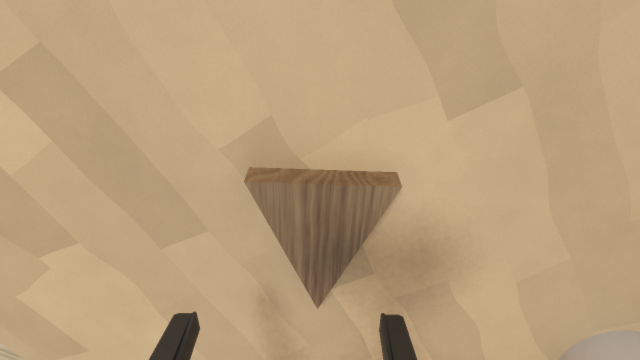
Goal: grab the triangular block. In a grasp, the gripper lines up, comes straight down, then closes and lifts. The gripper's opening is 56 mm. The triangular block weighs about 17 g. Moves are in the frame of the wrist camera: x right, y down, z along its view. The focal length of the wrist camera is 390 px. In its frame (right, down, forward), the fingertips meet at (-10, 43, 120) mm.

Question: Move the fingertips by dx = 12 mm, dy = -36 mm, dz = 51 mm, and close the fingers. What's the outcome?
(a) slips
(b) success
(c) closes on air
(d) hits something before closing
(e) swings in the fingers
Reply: d

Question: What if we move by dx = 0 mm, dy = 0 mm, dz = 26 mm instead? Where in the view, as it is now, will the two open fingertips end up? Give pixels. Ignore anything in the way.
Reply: (220, 294) and (369, 295)

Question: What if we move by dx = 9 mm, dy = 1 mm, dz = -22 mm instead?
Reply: (209, 353) and (430, 355)
